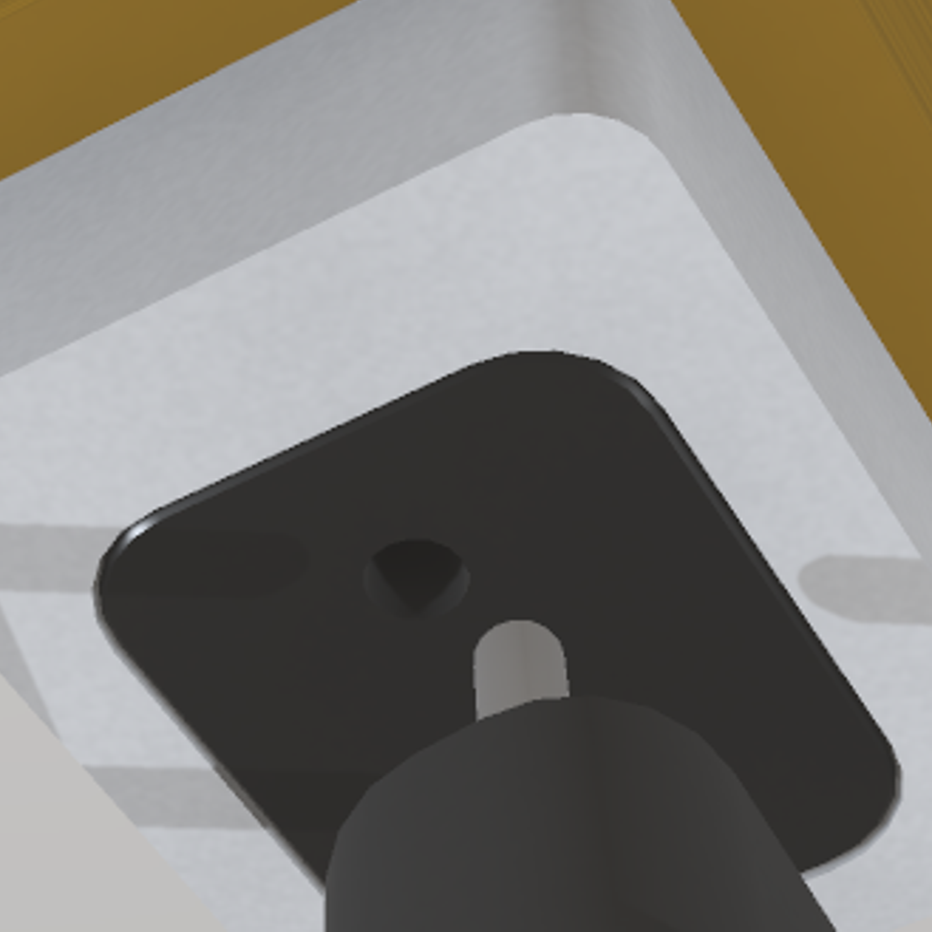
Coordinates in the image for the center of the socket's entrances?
(507, 698)
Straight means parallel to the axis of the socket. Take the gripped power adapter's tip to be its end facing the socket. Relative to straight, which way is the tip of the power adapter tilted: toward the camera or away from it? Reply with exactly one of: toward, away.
away
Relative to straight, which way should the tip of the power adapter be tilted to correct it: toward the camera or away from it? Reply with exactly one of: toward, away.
toward
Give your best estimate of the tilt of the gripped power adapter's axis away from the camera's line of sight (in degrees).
33 degrees
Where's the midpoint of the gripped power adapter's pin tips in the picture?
(615, 800)
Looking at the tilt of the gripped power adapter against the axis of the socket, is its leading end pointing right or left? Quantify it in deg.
left, 2 degrees
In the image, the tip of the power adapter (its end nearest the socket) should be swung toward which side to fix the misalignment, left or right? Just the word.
right
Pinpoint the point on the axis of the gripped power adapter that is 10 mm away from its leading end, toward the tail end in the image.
(632, 920)
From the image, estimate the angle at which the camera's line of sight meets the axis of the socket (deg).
44 degrees
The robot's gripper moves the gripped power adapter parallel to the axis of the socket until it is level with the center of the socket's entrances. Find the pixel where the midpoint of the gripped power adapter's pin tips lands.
(605, 664)
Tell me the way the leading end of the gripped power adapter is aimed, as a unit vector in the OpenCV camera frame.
[-0.02, -0.32, 0.95]
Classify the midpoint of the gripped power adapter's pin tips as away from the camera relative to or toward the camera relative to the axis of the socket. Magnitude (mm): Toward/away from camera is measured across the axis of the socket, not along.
toward, 2.1 mm
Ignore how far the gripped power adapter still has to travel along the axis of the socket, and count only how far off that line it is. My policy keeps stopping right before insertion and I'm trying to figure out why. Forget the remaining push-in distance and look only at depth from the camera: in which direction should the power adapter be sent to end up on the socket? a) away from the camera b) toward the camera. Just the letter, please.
a
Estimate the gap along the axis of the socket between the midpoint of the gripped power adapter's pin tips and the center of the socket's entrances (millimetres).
9.7 mm
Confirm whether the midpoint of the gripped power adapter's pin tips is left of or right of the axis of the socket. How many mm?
right, 5.2 mm
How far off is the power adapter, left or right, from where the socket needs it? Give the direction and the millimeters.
5.2 mm right
